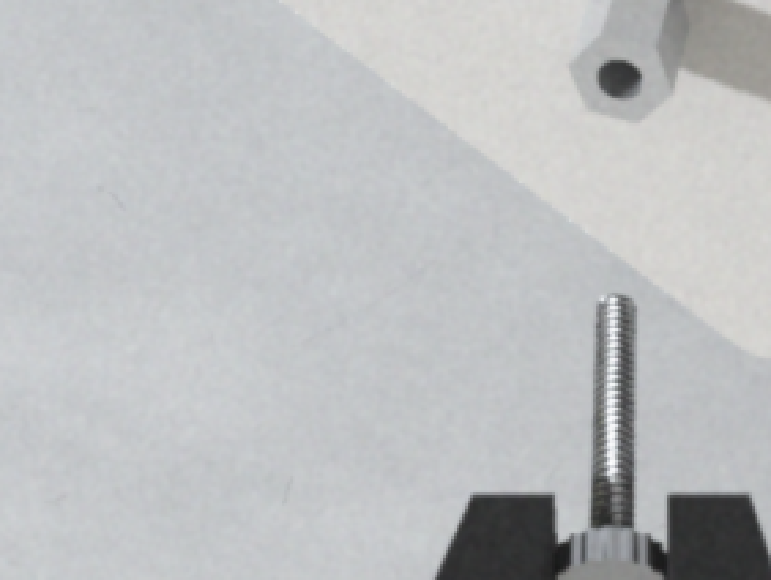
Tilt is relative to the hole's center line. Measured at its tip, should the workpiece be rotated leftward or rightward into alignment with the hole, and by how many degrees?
Rightward, 9.0°
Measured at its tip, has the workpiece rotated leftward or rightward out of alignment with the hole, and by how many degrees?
Leftward, 9.0°
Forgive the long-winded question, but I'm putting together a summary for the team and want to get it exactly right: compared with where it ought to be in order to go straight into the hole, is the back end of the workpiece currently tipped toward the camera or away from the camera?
Toward
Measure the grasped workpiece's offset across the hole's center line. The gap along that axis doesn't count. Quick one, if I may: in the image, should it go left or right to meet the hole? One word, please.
left
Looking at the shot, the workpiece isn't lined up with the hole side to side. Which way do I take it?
Left
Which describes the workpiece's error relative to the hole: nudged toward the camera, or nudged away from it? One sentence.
It's nudged away from the camera.
